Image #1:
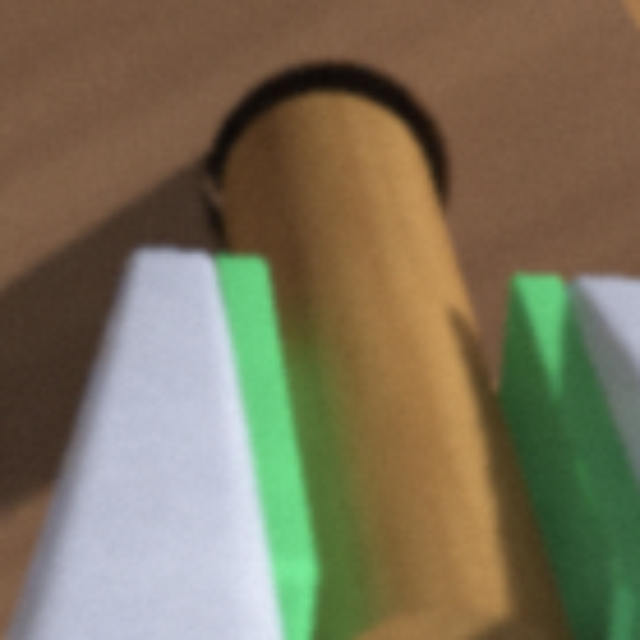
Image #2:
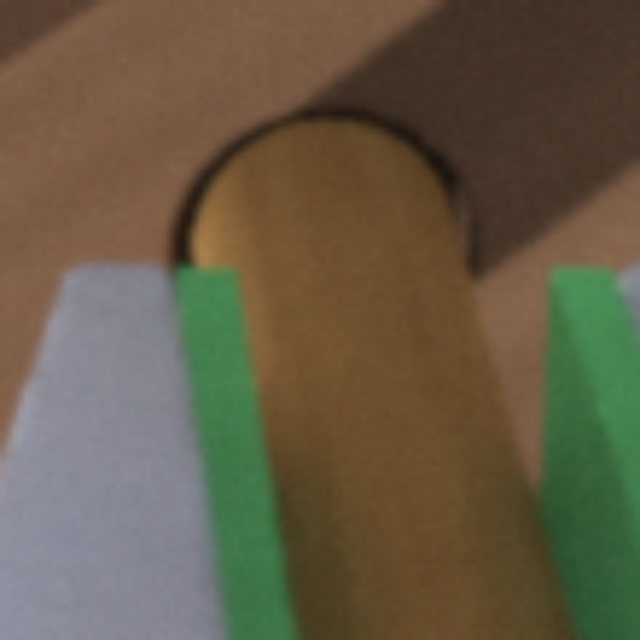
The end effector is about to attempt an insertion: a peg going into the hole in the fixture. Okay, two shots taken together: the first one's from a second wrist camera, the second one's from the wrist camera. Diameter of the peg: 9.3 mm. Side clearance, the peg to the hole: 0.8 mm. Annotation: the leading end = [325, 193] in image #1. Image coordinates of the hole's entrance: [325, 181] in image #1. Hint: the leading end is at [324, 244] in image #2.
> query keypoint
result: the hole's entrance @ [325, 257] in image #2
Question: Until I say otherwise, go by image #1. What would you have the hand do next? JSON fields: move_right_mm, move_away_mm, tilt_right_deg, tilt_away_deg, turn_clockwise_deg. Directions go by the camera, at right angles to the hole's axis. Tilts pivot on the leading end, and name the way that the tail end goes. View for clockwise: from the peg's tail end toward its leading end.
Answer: {"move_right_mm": 0.1, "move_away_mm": -0.5, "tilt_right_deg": 0, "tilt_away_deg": 0, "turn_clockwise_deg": 0}
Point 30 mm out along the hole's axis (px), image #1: [380, 423]
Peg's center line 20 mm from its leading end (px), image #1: [359, 346]
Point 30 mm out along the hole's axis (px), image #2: [393, 578]
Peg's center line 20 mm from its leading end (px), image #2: [367, 445]
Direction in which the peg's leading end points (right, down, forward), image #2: [-0.03, -0.37, 0.93]
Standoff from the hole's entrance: 0 mm
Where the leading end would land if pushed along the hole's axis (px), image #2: [324, 243]
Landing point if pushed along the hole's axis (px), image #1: [325, 192]
